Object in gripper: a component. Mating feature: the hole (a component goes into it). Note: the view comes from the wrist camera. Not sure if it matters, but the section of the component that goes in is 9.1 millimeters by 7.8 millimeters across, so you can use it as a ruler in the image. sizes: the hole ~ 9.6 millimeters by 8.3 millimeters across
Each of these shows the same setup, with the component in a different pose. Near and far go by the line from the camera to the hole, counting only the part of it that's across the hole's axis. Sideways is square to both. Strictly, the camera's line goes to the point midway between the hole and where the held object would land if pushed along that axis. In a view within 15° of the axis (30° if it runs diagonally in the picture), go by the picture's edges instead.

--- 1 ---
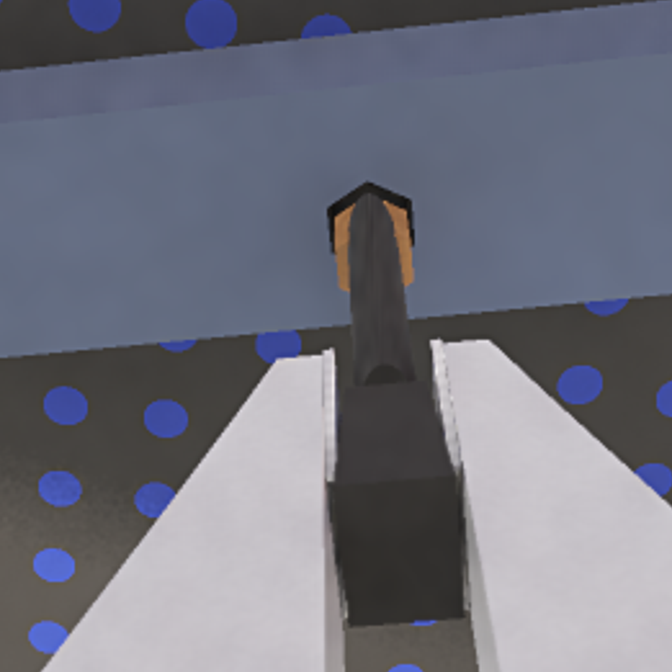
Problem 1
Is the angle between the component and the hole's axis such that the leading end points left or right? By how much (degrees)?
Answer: 0°
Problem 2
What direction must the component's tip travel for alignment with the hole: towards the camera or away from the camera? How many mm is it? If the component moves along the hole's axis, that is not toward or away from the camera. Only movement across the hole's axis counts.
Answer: 0.0 mm
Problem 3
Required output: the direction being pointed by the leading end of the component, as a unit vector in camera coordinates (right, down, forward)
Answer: [0.01, -0.52, 0.85]

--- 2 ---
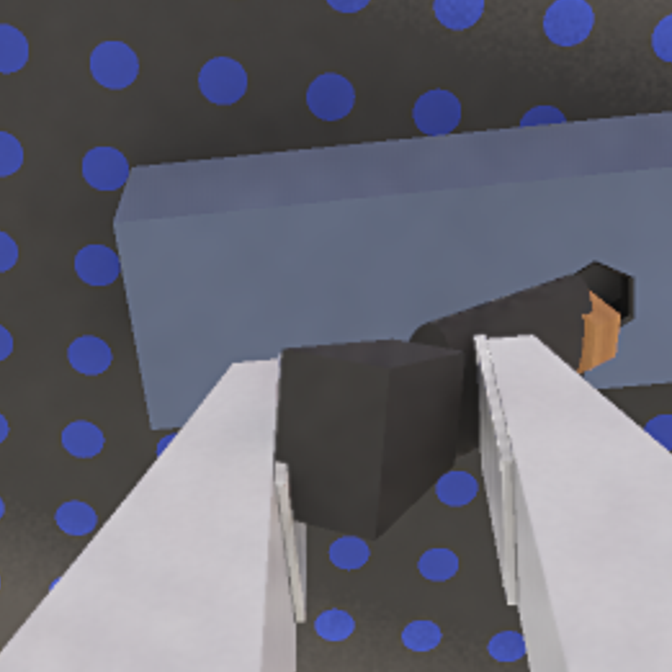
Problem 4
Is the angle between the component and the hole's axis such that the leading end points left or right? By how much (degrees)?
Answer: Right, 20°
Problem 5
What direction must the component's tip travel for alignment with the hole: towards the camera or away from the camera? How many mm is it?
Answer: Away, 4.6 mm
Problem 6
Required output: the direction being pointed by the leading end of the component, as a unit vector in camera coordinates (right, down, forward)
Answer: [0.49, -0.21, 0.85]

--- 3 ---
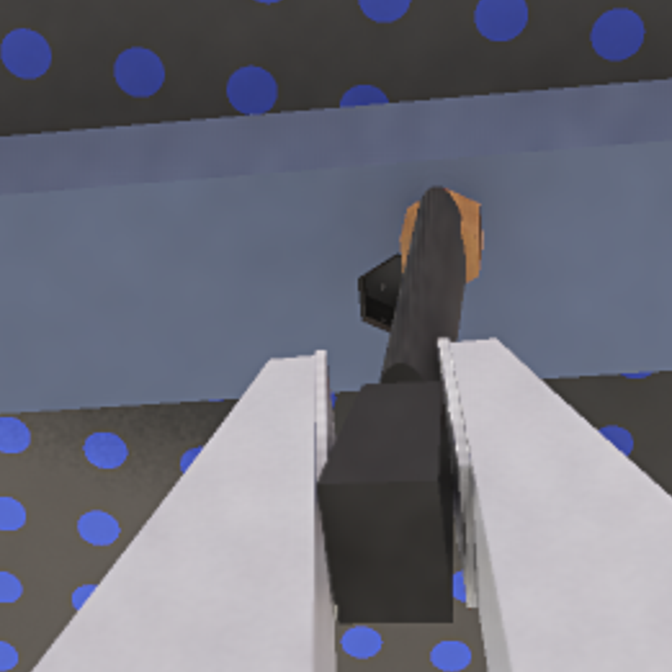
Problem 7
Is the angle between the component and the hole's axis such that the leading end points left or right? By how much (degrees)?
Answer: Right, 6°
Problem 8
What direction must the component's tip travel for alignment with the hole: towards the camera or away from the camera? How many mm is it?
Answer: Away, 9.0 mm
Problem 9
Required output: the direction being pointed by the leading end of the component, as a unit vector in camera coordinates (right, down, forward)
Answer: [0.16, -0.54, 0.83]

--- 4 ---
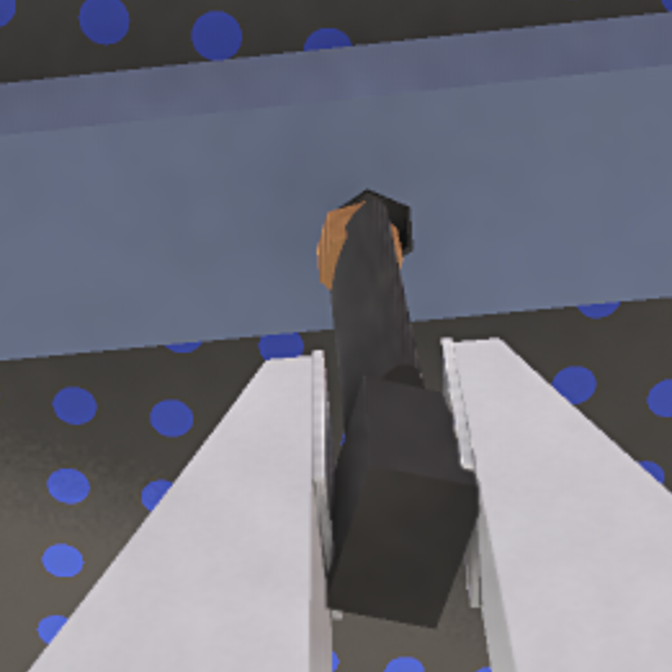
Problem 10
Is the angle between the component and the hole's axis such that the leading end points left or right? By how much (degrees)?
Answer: Left, 2°
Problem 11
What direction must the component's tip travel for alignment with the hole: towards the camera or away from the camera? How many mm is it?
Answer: Away, 2.5 mm
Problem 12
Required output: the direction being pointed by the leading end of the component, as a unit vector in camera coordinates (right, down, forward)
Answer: [-0.03, -0.51, 0.86]

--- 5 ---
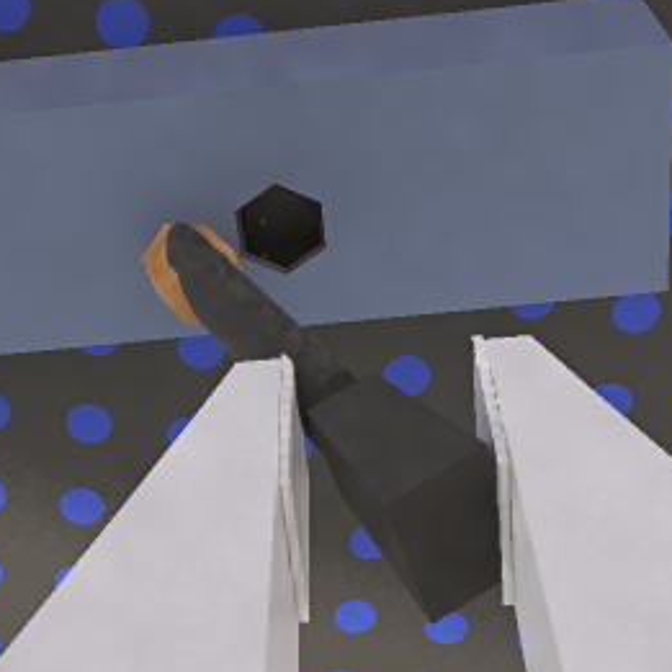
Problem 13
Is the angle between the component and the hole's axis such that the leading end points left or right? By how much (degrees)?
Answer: Left, 25°
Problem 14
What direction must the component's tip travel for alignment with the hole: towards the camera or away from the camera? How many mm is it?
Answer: Towards, 3.8 mm
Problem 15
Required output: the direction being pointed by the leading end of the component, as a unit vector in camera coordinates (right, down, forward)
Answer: [-0.42, -0.45, 0.79]
